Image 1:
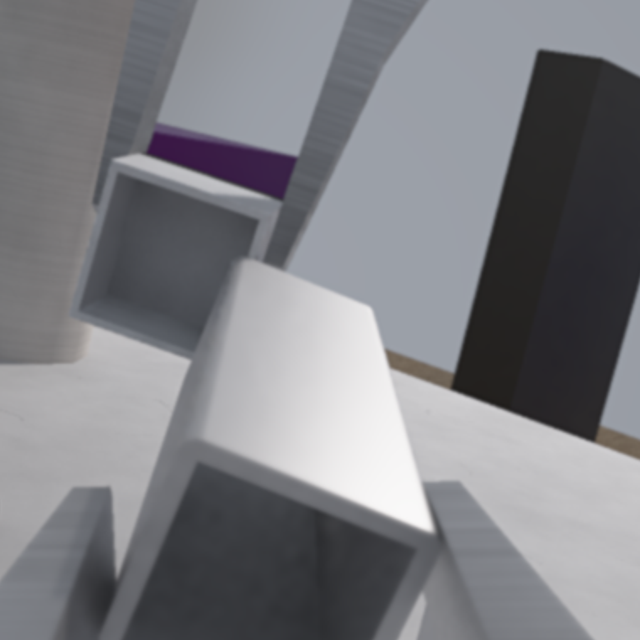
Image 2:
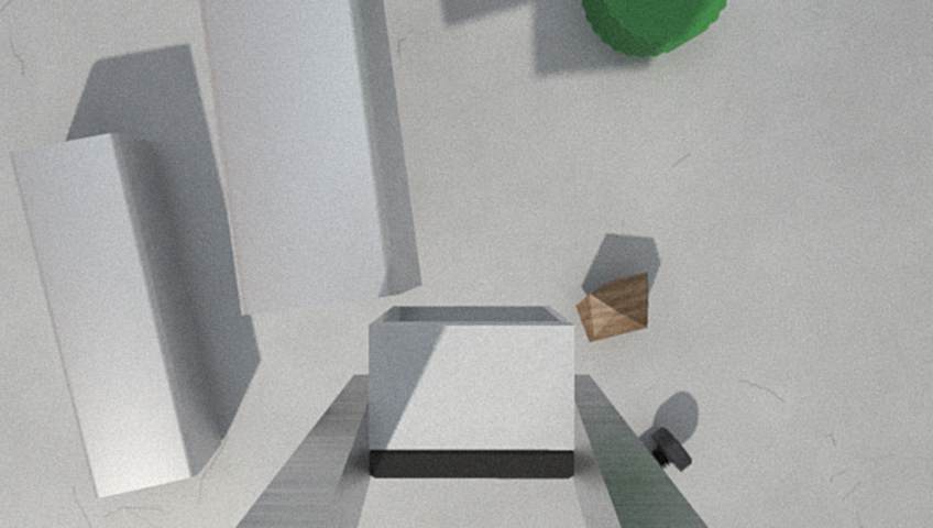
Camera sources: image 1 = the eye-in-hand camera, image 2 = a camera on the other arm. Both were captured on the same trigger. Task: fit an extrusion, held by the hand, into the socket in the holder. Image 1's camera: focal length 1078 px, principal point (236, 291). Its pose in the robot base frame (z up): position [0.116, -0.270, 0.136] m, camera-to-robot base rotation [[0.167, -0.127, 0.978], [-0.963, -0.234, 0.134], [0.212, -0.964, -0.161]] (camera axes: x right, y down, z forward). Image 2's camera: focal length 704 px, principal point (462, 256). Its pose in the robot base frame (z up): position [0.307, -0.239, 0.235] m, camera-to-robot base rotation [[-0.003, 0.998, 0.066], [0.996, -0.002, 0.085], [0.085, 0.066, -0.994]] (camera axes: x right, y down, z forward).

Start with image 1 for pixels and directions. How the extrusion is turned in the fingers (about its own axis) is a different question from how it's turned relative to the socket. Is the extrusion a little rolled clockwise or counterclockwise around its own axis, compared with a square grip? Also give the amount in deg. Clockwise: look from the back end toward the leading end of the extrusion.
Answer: clockwise, 23°
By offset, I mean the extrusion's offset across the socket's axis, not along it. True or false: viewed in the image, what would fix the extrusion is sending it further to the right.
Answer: False
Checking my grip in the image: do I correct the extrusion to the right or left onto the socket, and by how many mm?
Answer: Left, 23.0 mm
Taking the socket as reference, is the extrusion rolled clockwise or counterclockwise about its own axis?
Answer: clockwise
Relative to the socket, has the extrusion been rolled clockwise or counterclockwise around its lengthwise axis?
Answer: clockwise
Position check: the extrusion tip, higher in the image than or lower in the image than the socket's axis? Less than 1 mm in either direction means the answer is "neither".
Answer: lower
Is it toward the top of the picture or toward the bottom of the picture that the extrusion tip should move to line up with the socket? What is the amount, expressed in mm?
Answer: up, 15.7 mm
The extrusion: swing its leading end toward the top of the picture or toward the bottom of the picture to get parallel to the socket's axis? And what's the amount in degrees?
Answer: down, 2°
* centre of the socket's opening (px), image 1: (166, 266)
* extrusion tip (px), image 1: (277, 349)
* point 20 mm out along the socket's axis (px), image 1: (140, 283)
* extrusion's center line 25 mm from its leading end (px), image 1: (275, 388)
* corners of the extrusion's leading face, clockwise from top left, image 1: (235, 252), (377, 310), (317, 442), (180, 387)
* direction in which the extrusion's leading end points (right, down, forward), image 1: [0.05, -0.22, 0.97]
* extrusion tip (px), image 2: (339, 298)
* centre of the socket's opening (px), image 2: (471, 313)
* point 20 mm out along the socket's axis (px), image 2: (471, 208)
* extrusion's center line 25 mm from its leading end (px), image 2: (322, 175)
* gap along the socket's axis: 2.2 mm
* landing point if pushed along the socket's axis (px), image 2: (339, 309)
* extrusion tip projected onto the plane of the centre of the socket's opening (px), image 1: (279, 346)
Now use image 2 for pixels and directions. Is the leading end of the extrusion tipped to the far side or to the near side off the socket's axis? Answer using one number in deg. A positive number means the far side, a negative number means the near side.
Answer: -1
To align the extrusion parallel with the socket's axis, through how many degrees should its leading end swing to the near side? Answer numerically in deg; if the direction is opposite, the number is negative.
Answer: -1
